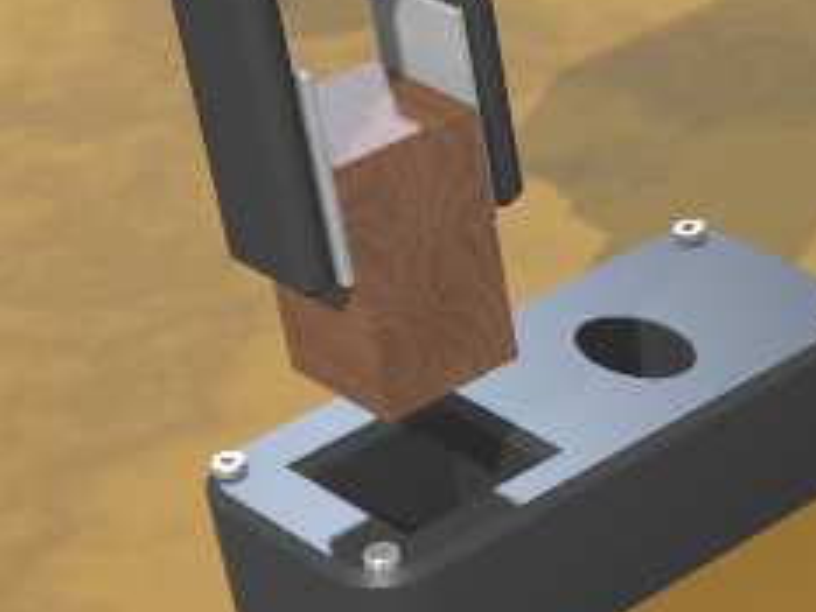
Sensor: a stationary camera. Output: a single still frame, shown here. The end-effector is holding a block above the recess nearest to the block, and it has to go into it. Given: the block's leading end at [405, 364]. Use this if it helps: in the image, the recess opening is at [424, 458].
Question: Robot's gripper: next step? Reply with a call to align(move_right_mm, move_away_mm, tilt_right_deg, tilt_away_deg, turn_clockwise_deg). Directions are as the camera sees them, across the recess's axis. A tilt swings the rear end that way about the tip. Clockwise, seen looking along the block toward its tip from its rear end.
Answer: align(0.0, 0.0, 0, 0, 0)
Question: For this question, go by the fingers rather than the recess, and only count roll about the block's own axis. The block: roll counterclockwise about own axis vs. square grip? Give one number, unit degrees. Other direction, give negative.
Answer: 0
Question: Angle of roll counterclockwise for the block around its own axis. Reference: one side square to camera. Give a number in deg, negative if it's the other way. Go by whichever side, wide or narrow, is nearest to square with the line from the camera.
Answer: 32
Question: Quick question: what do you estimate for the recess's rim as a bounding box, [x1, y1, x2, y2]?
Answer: [304, 394, 544, 525]
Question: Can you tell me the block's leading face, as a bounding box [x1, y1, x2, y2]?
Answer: [292, 307, 519, 425]
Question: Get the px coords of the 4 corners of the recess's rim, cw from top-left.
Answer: [304, 464], [439, 394], [544, 451], [408, 525]
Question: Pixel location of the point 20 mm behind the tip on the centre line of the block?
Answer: [380, 235]
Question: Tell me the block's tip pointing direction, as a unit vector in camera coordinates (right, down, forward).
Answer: [0.04, 0.80, 0.59]
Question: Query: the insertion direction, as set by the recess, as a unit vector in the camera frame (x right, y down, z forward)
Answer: [0.04, 0.80, 0.59]
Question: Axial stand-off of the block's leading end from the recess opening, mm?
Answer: 15 mm
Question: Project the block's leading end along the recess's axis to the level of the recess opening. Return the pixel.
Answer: [424, 458]
